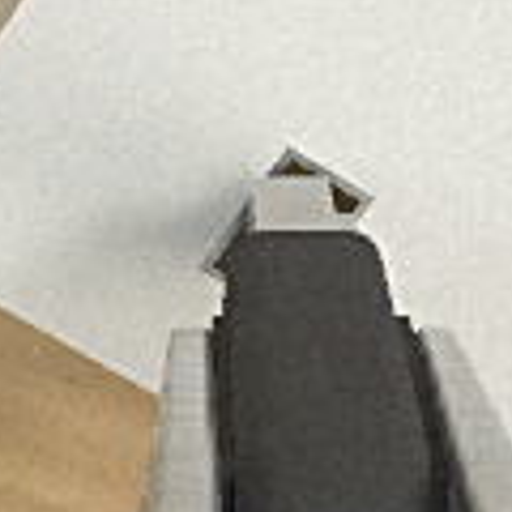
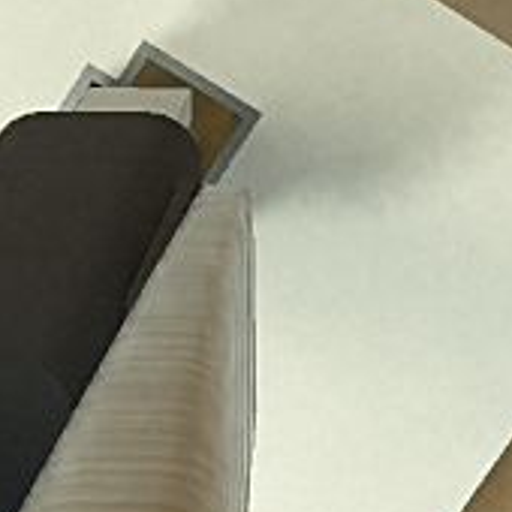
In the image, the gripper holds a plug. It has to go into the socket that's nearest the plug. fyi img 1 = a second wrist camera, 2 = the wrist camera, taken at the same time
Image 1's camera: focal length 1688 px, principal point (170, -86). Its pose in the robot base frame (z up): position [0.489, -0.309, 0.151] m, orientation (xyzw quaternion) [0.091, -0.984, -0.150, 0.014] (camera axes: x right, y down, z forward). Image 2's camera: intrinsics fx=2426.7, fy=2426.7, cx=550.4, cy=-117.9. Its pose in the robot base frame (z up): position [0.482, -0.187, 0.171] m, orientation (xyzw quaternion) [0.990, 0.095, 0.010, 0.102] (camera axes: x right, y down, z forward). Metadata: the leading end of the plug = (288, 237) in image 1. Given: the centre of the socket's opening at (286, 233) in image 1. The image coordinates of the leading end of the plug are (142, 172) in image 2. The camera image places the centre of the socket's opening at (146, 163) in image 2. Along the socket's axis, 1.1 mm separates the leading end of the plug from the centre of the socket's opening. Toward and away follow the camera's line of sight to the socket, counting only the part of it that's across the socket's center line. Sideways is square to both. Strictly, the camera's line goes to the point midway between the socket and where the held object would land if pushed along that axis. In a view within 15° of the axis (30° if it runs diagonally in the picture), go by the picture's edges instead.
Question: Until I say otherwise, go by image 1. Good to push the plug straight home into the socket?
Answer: Not yet. Roll the plug 33° clockwise, as seen from its rear end. Then slide it straight in.
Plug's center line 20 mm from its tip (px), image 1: (305, 364)
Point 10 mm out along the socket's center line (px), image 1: (294, 292)
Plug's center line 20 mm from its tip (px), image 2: (85, 284)
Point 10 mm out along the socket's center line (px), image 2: (120, 214)
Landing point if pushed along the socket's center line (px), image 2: (145, 166)
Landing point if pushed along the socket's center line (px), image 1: (287, 231)
